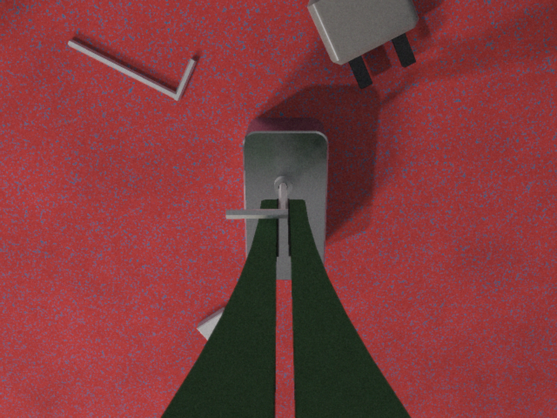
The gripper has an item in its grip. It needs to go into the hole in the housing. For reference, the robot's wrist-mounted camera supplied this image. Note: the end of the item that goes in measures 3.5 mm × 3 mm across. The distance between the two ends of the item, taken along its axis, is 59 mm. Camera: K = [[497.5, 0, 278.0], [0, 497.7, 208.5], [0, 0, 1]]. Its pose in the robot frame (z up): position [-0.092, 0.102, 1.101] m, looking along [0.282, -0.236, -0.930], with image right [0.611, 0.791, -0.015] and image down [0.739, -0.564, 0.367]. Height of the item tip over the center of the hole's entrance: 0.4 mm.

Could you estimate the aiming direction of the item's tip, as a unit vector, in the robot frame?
[0.12, -0.10, -0.99]
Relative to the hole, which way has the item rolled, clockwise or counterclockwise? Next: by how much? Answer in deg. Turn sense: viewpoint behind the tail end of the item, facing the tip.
Unclear from this view: somewhere between 28° clockwise and 5° counterclockwise. A closer look or another angle would help.
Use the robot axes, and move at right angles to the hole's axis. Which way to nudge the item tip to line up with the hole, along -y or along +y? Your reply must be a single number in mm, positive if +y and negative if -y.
-0.4
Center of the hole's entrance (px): (283, 187)
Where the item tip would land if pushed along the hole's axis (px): (283, 185)
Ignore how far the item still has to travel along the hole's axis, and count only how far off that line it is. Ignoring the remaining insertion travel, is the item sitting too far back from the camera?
No.
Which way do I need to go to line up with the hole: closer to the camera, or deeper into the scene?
Deeper into the scene.
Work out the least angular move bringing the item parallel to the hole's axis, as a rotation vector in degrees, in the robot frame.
[6, 7, 0]
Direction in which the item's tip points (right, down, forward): [0.01, -0.21, 0.98]
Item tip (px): (283, 185)
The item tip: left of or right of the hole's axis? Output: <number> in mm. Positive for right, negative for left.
-0.1
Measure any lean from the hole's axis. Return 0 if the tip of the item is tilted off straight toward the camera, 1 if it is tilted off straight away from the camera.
1
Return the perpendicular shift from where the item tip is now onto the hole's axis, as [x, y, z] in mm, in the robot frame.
[0.7, -0.4, 0.0]
